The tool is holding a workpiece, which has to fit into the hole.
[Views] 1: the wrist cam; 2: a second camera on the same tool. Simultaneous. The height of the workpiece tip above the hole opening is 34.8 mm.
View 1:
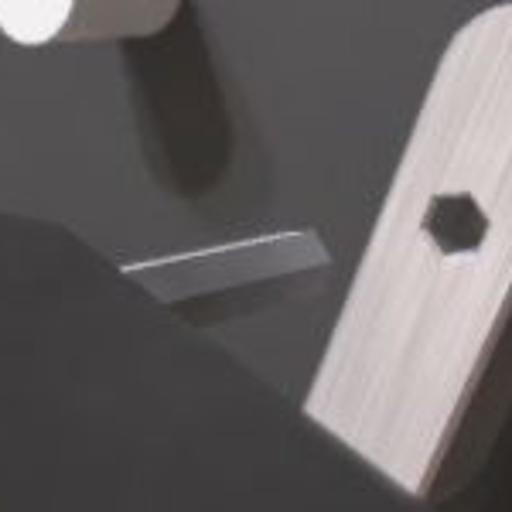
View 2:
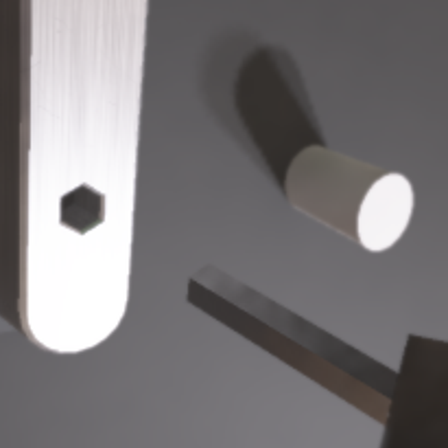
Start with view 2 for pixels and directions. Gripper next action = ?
It's lined up and straight, so guide it straight in.
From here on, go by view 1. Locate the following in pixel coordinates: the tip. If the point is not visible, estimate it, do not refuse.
(304, 262)
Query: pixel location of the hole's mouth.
(454, 226)
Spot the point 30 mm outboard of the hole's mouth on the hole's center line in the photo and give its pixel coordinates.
(326, 258)
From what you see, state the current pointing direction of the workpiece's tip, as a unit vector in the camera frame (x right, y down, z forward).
[0.71, -0.14, 0.69]
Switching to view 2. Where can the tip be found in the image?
(204, 285)
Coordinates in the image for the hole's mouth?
(82, 209)
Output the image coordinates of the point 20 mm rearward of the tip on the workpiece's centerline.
(291, 337)
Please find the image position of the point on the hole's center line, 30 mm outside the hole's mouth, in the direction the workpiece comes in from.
(186, 272)
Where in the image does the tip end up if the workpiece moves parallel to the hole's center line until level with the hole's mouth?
(82, 210)
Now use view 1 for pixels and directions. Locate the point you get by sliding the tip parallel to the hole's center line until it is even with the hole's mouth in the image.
(456, 225)
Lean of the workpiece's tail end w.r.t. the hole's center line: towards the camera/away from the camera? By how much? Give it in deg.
0°
